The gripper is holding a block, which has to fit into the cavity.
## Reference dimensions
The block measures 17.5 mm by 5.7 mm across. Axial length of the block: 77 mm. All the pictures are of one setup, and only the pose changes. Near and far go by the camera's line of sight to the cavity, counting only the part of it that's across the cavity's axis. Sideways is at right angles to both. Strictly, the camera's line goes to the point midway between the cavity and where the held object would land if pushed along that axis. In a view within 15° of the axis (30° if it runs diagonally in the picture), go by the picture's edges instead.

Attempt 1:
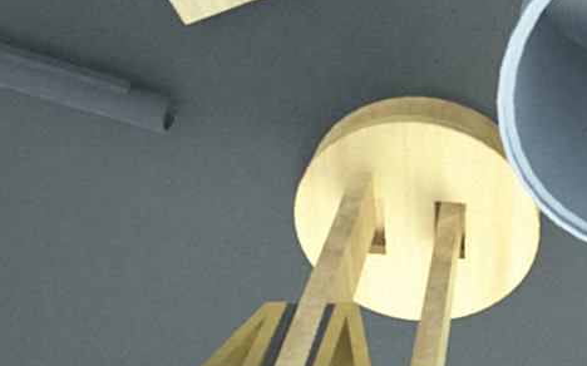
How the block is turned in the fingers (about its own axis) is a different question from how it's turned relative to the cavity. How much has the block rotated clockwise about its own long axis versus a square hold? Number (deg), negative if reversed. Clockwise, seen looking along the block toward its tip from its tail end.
+2
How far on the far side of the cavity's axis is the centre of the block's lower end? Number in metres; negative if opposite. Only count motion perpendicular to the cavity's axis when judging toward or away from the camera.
-0.010
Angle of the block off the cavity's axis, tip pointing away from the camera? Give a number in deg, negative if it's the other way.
0

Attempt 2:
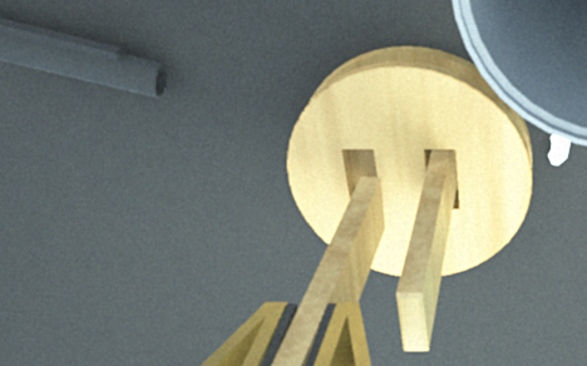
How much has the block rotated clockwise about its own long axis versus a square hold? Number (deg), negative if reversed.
+2

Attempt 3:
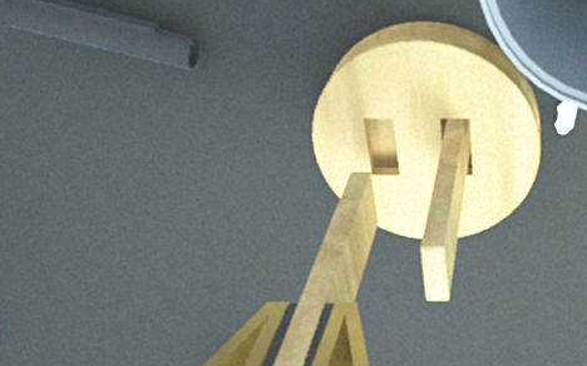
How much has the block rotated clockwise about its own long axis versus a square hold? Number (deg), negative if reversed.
0
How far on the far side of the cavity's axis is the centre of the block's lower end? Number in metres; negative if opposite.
0.000
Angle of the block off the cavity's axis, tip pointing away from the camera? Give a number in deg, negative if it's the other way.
0

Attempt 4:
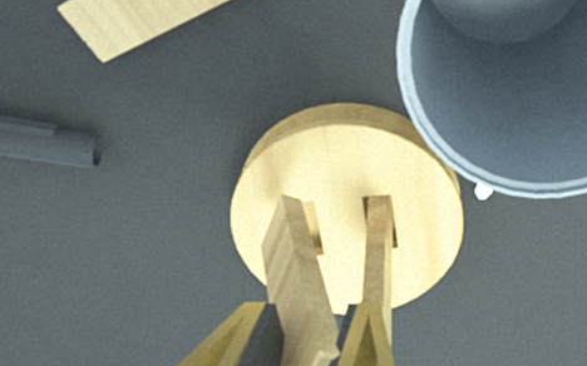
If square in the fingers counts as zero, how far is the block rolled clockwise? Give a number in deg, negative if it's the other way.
+28
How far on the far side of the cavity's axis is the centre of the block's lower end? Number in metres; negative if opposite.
-0.013
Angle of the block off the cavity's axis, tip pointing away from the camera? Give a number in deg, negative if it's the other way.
+8

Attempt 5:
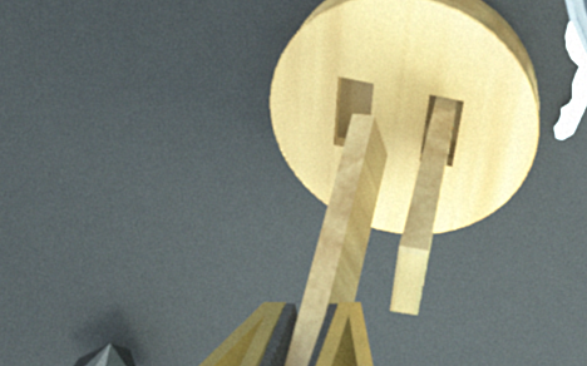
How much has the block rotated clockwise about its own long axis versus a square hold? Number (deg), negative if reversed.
-1
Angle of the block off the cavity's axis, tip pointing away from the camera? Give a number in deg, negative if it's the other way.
-25

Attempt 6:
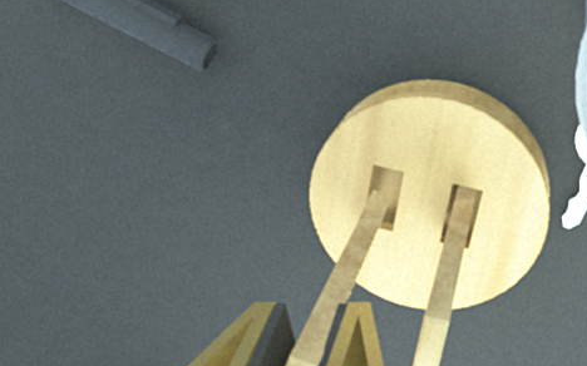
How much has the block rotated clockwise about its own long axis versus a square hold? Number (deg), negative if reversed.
+25
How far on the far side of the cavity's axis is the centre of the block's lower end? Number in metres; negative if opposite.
+0.002
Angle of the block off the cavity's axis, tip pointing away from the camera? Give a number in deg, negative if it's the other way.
0

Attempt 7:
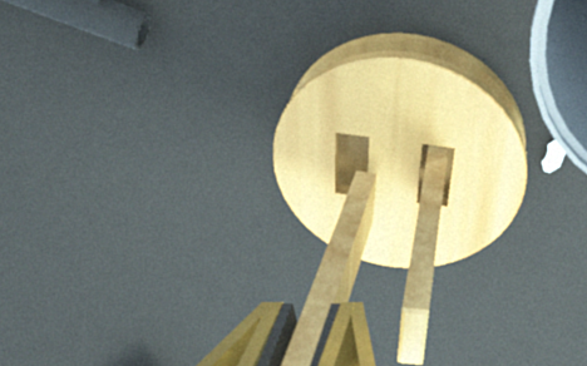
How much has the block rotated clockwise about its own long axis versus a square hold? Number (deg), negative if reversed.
+11
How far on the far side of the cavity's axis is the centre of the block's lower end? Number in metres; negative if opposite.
+0.006
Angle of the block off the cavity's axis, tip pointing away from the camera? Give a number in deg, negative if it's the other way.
+1

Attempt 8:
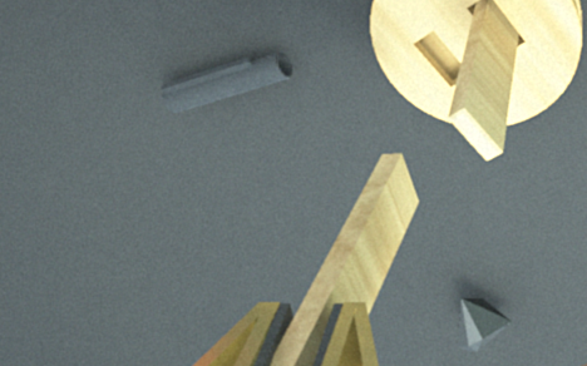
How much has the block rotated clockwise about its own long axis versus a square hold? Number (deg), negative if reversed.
-10
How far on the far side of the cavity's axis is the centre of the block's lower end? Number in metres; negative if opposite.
-0.001
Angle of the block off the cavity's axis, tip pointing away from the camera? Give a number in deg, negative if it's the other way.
-3
